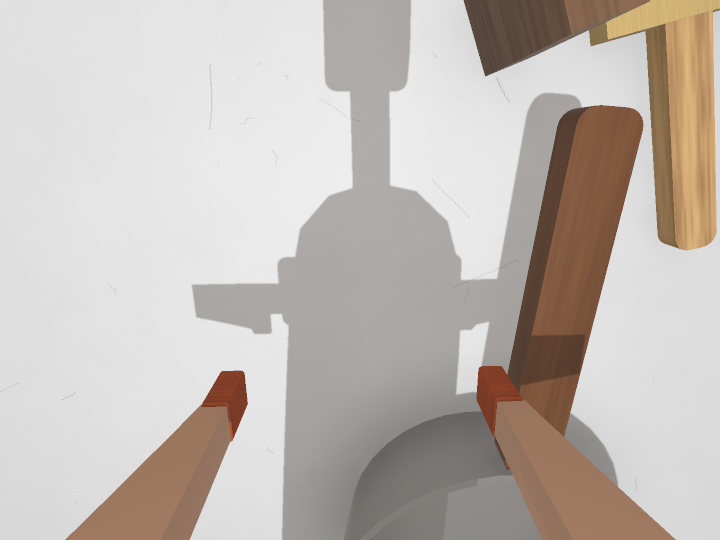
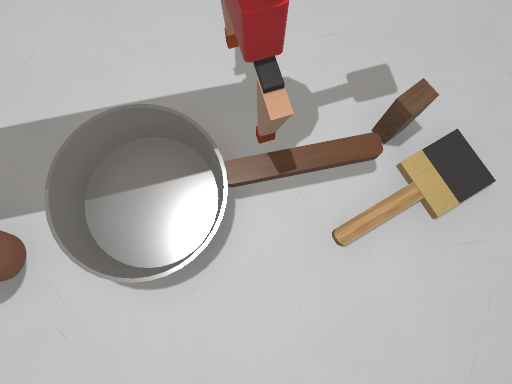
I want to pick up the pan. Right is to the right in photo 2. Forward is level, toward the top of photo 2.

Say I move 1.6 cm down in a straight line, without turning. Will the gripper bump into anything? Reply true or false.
false
